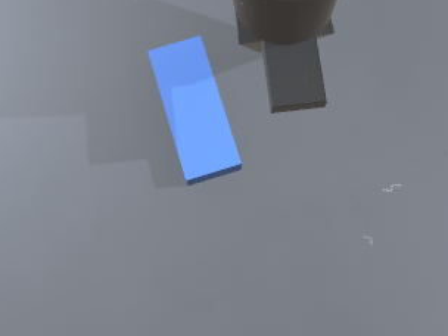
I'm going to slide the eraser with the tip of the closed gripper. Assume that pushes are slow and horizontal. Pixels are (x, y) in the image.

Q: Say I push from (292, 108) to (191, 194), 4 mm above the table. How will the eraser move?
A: It slides, and turns clockwise by about 40° (seen from above).
